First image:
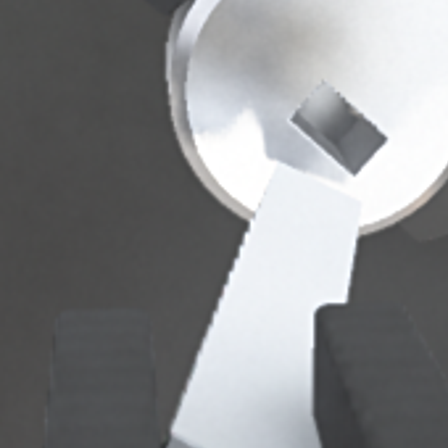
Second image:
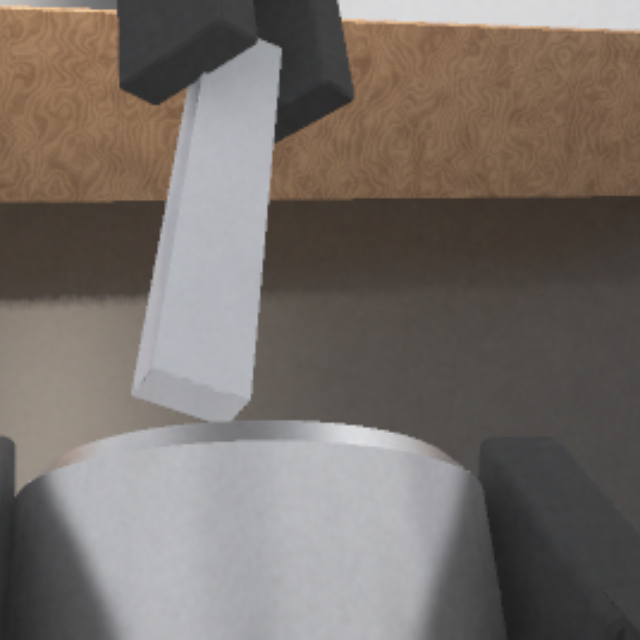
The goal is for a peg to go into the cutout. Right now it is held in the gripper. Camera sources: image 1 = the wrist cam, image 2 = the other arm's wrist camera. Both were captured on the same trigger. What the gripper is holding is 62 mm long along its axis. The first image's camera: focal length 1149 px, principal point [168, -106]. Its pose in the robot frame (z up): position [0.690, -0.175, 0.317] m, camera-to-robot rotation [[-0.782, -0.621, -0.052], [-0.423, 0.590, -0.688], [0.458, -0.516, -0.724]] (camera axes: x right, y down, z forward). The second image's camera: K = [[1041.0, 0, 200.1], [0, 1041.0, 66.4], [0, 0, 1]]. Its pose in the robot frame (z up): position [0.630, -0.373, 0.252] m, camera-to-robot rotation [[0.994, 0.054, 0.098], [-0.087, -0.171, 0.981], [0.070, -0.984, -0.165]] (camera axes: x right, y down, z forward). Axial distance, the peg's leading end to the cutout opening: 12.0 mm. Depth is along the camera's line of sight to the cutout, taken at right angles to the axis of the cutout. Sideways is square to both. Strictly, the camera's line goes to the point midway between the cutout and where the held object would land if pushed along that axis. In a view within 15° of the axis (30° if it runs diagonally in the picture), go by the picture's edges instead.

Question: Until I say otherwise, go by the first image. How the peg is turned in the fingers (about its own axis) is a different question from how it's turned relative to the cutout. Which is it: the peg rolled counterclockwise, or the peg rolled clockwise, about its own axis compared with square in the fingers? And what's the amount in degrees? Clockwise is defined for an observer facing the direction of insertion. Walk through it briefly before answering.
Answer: Across its tip, its midline runs from [267, 182] to [352, 223]
Square in the fingers, that would run from [264, 198] to [356, 207]
So it's rolled about 22° clockwise
Answer: clockwise, 22°

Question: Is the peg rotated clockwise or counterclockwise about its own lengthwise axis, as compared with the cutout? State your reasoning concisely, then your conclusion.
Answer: Across its tip, its midline runs from [267, 182] to [352, 223]
Matched to the cutout, that would run from [275, 170] to [343, 235]
So it's rolled about 19° counterclockwise
Answer: counterclockwise

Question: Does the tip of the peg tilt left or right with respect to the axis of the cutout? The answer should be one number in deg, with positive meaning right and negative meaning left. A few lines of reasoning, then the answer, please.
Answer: Tip at [309, 202]
50 mm back along its center line: [248, 416]
If it were straight, that would be at [391, 386]
The difference has a component of 141.9 px left
At about 11.26 px/mm, that's 141.9 / 11.26 = 12.6 mm
Its tail end leans asin(12.6 / 50) = 15° that way, so its tip points right
Answer: 15

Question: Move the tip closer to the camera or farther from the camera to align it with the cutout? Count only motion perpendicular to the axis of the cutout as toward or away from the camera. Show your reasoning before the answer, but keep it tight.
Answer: The first image: tip at [309, 202], cutout at [339, 130]
The second image: tip at [190, 398], cutout at [194, 490]
Let g be the gap along the axis, d the offset away from the first image's camera, and s the offset to the right in the first image
s ≈ -8.3 mm
In the first image it looks 5.7 mm out along the axis: 0.3 g + 0.95 d + 0.08 s = 5.7
In the second image it looks 9.7 mm out along the axis: 0.97 g - 0.07 d + 0.22 s = 9.7
Solving: g = 12.1 mm, d = 2.9 mm
Answer: closer

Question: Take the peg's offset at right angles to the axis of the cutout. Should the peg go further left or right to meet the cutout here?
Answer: right

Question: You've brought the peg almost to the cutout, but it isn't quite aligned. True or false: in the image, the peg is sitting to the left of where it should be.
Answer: True

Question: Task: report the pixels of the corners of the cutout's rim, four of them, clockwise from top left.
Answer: [324, 81], [389, 139], [354, 177], [289, 120]

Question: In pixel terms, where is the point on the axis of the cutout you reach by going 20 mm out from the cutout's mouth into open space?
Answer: [366, 171]

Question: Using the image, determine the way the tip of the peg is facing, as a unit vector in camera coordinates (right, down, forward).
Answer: [0.23, -0.12, 0.97]

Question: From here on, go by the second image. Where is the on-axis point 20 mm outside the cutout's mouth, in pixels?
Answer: [192, 302]

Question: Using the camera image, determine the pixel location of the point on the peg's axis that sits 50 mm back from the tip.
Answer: [230, 100]

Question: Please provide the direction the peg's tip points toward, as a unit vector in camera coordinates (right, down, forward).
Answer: [-0.11, 0.66, -0.75]

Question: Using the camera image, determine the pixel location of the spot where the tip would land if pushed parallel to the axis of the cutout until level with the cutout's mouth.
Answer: [190, 510]

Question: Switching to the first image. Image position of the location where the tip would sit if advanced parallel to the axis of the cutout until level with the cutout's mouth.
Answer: [297, 175]

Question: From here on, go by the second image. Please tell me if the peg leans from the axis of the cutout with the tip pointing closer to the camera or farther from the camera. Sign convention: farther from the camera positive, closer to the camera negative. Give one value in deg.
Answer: -13

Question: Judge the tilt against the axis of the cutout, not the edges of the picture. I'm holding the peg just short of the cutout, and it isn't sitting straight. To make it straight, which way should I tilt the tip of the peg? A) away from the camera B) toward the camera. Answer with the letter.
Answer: A
